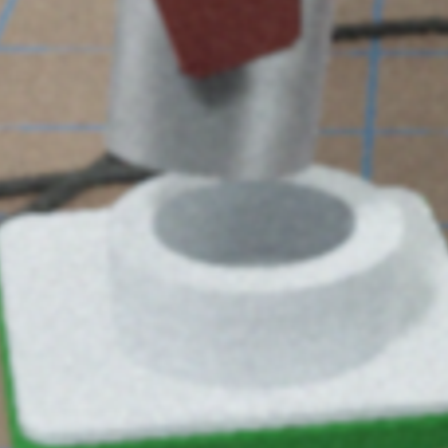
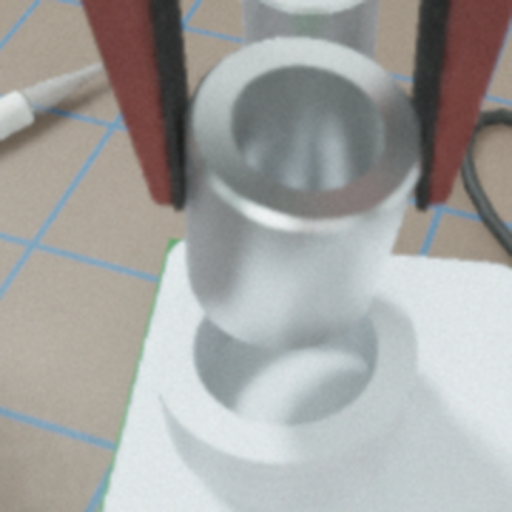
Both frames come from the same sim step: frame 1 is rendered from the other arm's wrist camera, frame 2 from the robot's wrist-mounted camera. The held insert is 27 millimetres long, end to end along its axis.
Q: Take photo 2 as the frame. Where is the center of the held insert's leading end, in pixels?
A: [282, 264]

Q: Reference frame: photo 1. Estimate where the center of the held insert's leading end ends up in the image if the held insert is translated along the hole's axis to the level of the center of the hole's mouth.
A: [209, 229]

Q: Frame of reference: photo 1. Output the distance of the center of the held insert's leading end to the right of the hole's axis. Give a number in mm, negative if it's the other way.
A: -5.6

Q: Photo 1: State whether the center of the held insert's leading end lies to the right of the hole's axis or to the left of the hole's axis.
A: Left

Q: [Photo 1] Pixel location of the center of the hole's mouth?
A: [254, 222]

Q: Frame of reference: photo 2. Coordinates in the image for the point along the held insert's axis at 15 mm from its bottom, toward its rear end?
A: [295, 196]

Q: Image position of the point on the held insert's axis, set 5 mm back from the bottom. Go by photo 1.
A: [213, 109]

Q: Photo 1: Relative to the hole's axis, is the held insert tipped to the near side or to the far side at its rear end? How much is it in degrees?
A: Far side, 9°

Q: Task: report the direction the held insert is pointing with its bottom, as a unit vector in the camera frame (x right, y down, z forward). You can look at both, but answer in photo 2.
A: [-0.13, 0.38, 0.92]

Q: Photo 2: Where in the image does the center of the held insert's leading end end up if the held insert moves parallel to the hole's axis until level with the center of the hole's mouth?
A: [283, 314]

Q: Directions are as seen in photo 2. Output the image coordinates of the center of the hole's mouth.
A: [285, 346]

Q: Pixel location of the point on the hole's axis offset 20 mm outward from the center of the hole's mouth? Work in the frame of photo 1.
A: [254, 69]

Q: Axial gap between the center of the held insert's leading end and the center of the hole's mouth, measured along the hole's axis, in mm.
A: 10.6 mm

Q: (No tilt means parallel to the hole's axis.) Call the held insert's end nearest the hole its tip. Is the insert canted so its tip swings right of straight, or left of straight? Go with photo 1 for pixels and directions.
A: Left

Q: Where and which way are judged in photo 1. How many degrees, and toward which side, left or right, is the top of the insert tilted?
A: 7 degrees, right

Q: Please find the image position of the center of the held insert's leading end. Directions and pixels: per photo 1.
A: [208, 150]

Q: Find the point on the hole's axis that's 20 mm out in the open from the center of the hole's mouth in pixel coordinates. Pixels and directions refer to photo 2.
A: [282, 248]

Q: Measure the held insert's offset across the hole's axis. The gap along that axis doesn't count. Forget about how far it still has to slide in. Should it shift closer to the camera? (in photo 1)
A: No

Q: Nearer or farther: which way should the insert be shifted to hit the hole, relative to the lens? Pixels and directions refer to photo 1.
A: Farther
